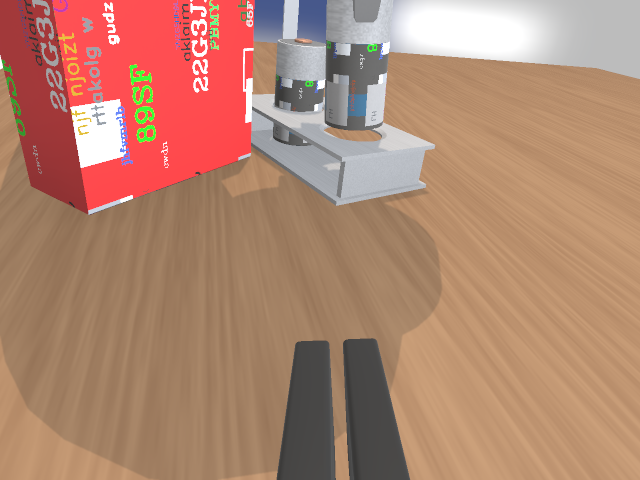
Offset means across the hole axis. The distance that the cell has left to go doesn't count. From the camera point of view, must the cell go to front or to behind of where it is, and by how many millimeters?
To behind, 6.6 mm

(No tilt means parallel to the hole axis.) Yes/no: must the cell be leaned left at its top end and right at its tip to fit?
no

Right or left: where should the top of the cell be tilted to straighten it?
right
